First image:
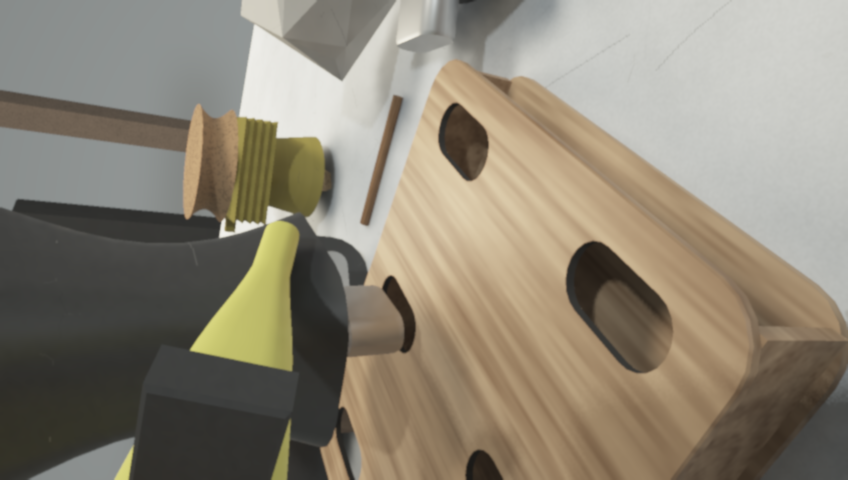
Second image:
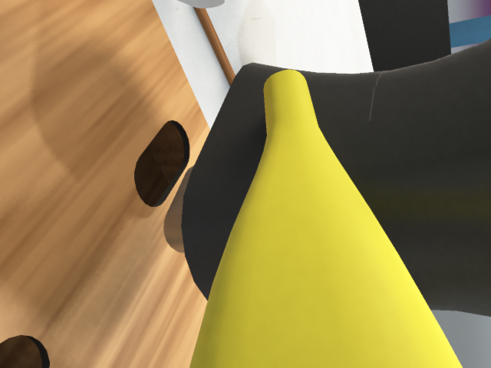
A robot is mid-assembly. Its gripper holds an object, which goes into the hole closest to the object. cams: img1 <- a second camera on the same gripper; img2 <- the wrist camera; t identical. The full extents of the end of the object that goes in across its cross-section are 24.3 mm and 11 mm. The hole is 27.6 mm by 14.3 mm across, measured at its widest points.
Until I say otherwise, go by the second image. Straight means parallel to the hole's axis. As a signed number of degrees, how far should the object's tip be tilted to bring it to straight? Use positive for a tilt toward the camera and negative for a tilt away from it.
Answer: +4°
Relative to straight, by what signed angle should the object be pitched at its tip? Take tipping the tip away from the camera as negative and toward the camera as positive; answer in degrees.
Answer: +4°
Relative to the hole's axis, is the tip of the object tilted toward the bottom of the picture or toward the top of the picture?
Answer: down
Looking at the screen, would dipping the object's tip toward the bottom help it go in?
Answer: No
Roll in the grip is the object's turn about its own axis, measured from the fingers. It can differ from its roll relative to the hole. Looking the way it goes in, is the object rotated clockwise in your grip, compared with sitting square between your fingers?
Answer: No
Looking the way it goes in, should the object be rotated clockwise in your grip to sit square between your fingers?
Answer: Yes
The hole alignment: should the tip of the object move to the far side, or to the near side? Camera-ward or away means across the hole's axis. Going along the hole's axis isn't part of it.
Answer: far side
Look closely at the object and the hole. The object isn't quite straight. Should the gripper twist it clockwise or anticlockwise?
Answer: clockwise
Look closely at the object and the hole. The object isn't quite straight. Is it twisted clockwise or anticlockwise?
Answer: anticlockwise
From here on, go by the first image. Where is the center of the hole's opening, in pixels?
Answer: (396, 312)
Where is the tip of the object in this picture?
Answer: (386, 317)
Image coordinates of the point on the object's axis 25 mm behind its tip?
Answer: (294, 323)
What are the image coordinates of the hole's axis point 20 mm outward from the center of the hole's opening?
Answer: (331, 311)
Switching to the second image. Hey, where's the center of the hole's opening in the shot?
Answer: (164, 161)
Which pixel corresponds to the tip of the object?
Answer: (187, 206)
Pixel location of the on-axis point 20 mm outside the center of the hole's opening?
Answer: (233, 155)
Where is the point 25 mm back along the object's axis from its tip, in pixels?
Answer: (280, 197)
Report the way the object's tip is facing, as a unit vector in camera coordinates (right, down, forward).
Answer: [-0.86, 0.10, 0.50]
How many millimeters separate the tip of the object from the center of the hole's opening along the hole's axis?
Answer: 9 mm
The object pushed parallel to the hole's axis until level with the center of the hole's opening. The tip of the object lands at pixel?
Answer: (158, 208)
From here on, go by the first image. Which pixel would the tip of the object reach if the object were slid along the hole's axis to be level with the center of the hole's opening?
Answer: (416, 318)
